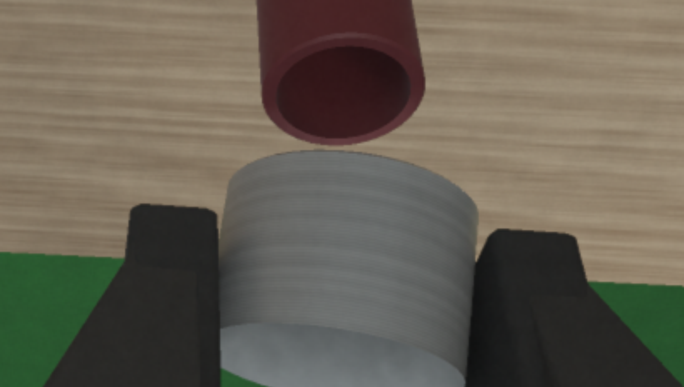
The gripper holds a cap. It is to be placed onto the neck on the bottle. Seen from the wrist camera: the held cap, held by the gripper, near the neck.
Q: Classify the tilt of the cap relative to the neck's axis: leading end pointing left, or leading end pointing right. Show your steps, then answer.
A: Leading end at (350, 202)
10 mm back along its center line: (333, 335)
If it were straight, that would be at (363, 319)
The difference has a component of 31.6 px left
At about 15.2 px/mm, that's 31.6 / 15.2 = 2.1 mm
Its rear end leans asin(2.1 / 10) = 12° that way, so its leading end points right
=> Right

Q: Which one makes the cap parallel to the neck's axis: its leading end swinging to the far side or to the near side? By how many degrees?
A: Far side, 15 degrees

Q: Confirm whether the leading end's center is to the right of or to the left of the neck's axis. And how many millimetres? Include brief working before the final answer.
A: Leading end at (350, 202), neck at (342, 94)
Gap along the axis ≈ 10.8 mm
Pushed straight on, it lands at (338, 93)
Its miss has a component of 4.1 px left
Scale that way ≈ 13.34 px/mm
Offset = 4.1 / 13.34 = 0.3 mm
=> Left, 0.3 mm
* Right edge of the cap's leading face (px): (479, 213)
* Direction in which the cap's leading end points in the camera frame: [0.20, -0.90, 0.38]
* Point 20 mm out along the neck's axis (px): (366, 309)
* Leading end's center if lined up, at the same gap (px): (354, 202)
